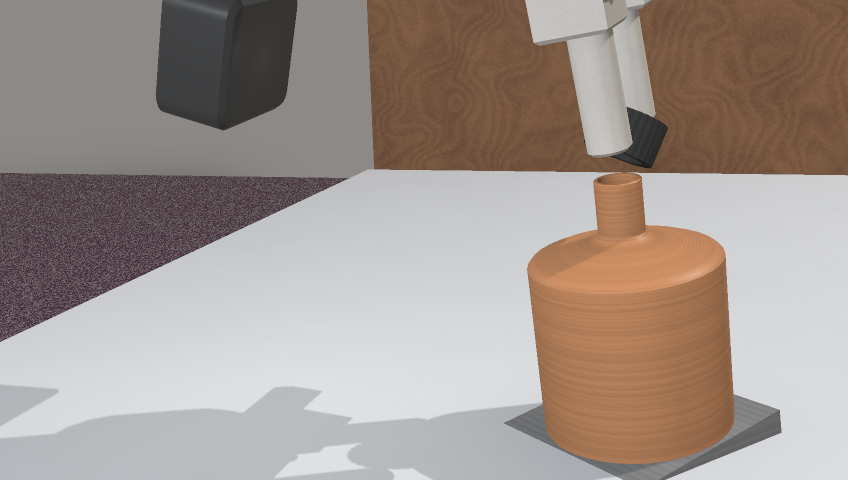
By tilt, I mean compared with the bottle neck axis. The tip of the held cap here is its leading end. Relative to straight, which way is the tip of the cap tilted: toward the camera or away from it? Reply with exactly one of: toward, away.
toward
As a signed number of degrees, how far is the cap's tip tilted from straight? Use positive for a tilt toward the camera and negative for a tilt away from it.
+21°
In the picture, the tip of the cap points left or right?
left
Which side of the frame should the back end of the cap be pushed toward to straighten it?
Left
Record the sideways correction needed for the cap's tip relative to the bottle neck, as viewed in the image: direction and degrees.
Right, 27°
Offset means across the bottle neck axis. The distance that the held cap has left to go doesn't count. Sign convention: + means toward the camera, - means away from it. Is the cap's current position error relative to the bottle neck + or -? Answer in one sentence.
The error is -.
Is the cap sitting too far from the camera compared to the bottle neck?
Yes
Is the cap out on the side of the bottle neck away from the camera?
Yes
